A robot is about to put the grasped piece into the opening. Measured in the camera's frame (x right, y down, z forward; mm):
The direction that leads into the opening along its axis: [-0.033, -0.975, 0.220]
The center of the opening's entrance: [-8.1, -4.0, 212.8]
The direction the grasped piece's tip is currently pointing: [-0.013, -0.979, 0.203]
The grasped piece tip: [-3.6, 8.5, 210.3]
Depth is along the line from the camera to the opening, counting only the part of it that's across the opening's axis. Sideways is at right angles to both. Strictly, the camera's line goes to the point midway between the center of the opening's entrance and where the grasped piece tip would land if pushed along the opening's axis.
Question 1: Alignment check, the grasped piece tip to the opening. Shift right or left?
left
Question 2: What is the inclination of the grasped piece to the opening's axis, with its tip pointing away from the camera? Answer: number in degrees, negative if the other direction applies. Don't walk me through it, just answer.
-1
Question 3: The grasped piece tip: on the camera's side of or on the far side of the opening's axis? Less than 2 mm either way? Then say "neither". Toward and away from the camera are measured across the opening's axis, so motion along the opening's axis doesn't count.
neither
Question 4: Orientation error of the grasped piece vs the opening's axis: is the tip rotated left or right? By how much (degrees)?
right, 1°
